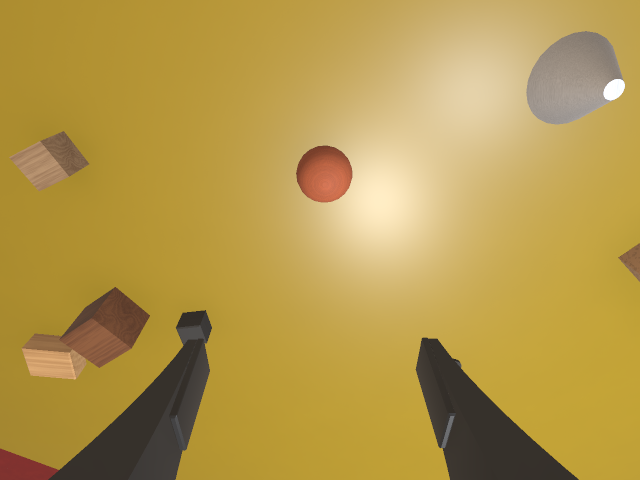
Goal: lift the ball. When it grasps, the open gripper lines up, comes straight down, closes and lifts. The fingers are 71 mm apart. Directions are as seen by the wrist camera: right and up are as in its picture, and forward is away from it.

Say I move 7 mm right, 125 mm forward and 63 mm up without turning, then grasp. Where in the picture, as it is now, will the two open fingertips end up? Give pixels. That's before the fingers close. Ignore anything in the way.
[274, 203] and [380, 204]

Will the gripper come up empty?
Yes.

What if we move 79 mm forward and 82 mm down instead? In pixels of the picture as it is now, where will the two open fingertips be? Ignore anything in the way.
[251, 460] and [380, 459]

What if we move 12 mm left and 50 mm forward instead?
[213, 321] and [364, 321]

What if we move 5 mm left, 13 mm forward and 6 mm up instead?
[203, 328] and [395, 328]

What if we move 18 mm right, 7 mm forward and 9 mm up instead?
[263, 323] and [463, 322]

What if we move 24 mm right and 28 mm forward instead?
[286, 333] and [458, 332]

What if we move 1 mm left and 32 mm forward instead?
[228, 331] and [397, 330]

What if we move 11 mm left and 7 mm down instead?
[173, 374] and [384, 373]

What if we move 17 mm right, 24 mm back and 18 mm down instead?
[244, 446] and [503, 443]
